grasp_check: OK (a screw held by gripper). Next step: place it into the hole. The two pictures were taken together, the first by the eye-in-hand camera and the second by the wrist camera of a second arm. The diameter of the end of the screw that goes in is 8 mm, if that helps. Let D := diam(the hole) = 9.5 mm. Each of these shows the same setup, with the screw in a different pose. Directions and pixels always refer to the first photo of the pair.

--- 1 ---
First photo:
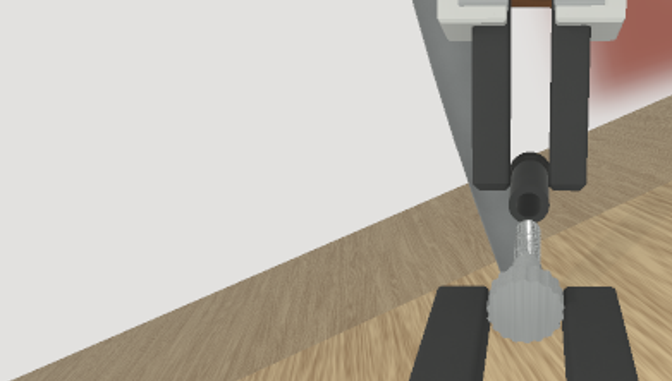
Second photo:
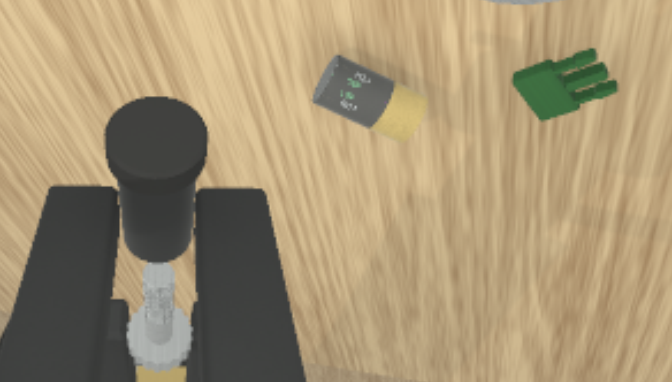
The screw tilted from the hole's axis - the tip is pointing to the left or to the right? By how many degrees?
0°
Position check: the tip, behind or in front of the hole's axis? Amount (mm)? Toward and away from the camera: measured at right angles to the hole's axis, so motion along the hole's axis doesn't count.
0 mm
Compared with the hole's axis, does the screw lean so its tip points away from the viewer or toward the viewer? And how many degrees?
0°
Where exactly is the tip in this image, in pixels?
[528, 230]

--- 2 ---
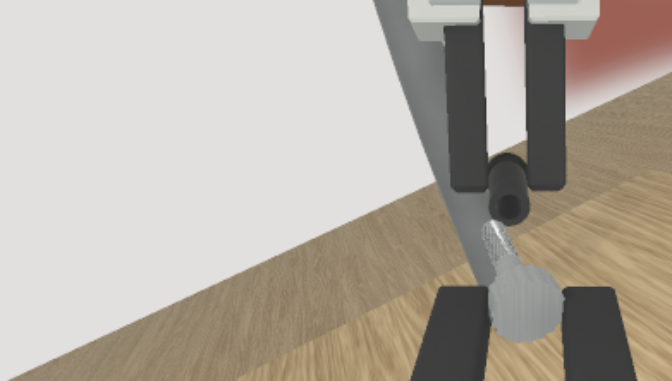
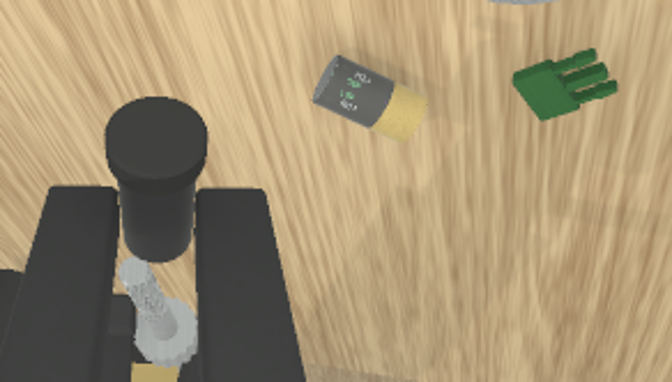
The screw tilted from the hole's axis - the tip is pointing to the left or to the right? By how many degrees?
left, 11°
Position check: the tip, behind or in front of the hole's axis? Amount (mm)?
0 mm
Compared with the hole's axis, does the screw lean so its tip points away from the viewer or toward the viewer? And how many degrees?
toward, 1°
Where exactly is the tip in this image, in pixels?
[492, 230]

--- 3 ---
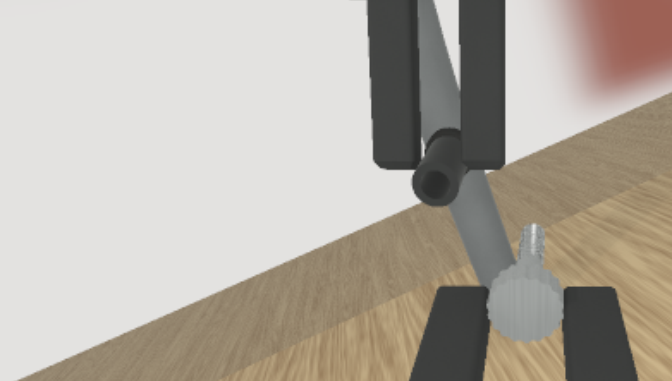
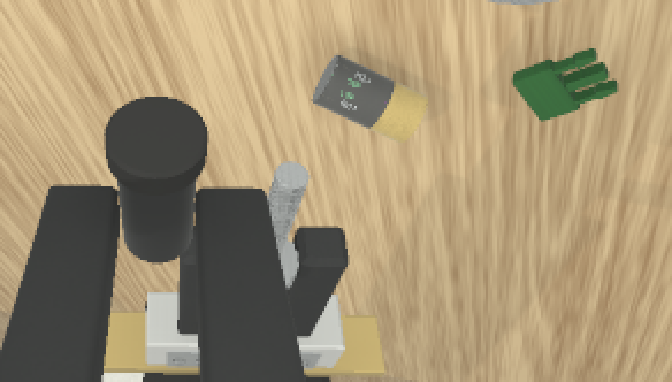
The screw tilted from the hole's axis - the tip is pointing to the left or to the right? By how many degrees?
right, 3°
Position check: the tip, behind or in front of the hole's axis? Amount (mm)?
behind, 8 mm
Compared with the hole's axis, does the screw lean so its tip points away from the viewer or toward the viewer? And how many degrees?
away, 2°
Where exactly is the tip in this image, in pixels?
[533, 234]
